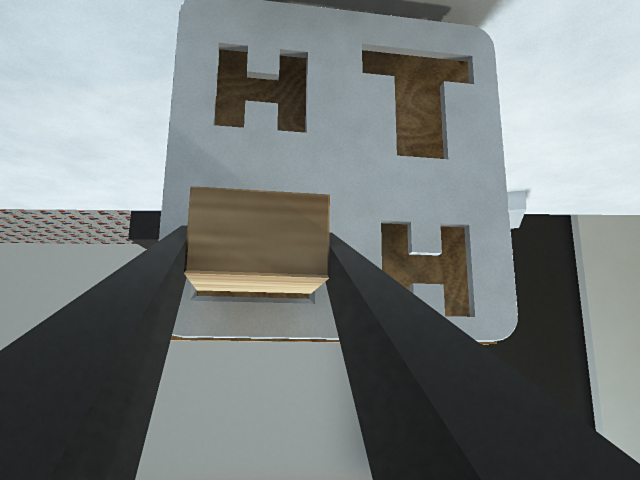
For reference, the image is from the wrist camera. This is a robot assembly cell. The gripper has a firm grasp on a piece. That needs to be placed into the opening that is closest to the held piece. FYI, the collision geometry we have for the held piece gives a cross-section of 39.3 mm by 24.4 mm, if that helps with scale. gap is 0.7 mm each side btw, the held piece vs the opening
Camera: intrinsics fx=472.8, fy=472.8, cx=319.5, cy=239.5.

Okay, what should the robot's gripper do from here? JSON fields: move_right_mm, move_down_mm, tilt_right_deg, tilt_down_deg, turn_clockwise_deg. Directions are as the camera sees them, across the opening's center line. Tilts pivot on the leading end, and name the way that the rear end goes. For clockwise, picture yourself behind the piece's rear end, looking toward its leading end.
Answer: {"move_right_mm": -0.2, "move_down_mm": 0.1, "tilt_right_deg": 0, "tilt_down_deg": 0, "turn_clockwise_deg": 0}
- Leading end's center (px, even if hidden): (256, 257)
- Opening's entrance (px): (255, 261)
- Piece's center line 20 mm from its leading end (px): (258, 245)
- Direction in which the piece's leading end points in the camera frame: [-0.16, 0.23, 0.96]

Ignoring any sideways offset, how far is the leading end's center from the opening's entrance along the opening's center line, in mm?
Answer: Hard to tell from nearly end-on: probably 0 to 16 mm. A look from the side would help.
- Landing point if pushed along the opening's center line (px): (255, 261)
